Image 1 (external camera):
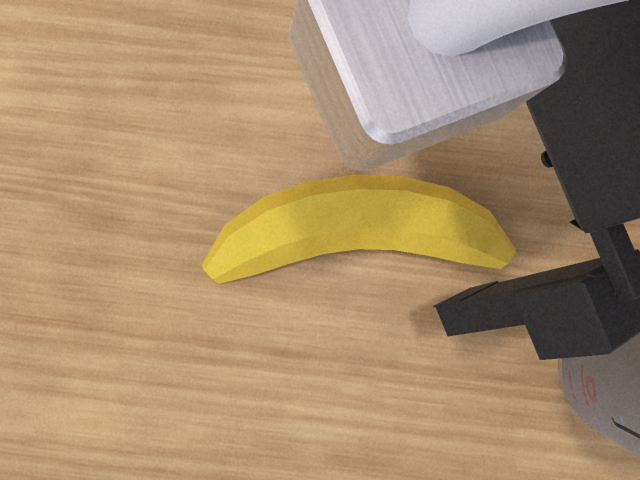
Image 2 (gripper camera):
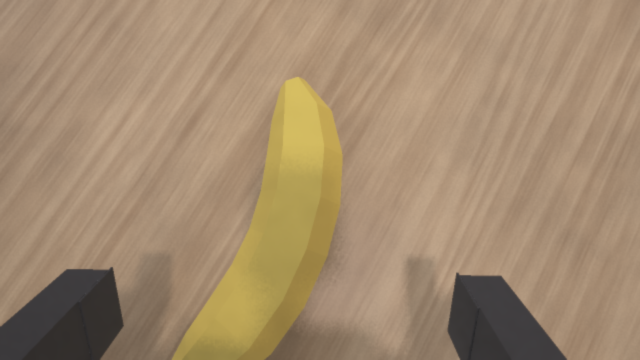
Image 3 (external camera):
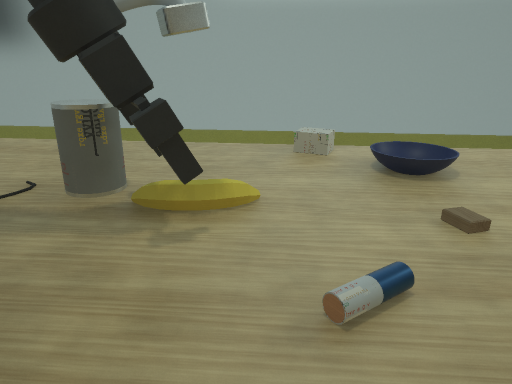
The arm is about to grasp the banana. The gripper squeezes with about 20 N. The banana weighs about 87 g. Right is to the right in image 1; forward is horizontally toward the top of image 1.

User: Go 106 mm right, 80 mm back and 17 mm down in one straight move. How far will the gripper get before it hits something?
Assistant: About 19 mm
